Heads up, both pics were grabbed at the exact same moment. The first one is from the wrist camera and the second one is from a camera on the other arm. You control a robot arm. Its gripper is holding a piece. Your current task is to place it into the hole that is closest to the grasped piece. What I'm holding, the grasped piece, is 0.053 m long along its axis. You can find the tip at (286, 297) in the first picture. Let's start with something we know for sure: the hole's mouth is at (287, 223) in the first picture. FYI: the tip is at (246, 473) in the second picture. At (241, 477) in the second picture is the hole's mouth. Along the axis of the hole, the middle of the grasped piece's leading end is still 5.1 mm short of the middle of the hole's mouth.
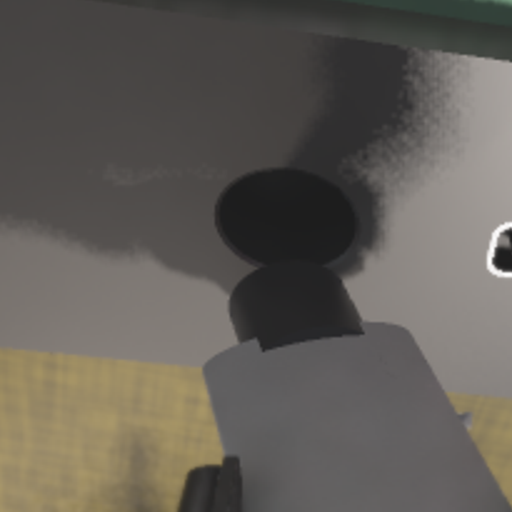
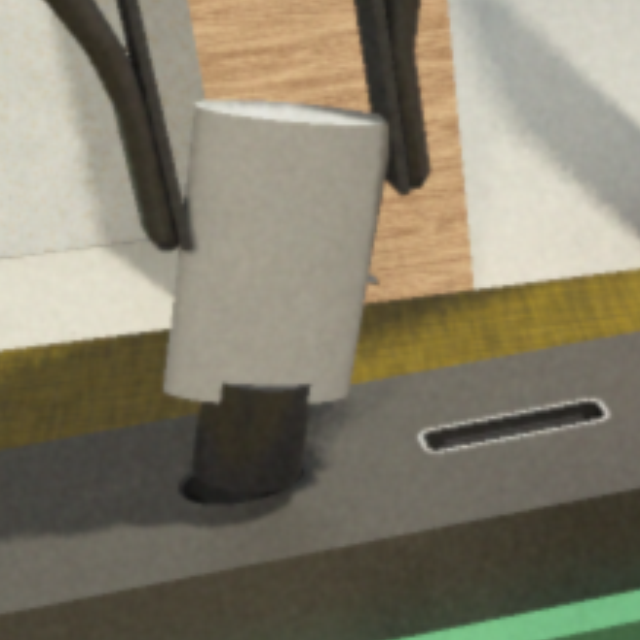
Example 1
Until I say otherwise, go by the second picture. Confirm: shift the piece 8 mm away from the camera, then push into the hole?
Not yet. Swing the piece's rear end 16 degrees left, pivoting on its tip. Roll it 7 degrees clockwise, as seen from its rear end. Then make that move, and guide it straight in.
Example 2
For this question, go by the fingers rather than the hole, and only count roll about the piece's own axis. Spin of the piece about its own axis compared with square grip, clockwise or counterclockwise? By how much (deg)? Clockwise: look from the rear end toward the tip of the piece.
1 degree clockwise
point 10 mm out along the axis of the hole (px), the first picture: (283, 258)
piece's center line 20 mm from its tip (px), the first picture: (323, 386)
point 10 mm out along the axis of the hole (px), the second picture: (230, 418)
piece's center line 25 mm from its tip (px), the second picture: (268, 313)
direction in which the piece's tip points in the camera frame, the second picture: [-0.18, 0.85, 0.50]
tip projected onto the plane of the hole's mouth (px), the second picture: (251, 503)
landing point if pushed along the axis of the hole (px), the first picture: (288, 279)
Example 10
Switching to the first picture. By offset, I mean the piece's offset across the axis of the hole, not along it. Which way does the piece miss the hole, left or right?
right
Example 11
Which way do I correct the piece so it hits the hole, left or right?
left
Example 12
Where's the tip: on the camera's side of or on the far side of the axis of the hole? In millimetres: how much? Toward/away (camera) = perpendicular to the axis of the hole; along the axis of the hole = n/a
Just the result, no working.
8 mm to the far side
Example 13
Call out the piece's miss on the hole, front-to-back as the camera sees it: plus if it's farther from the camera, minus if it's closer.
+8 mm
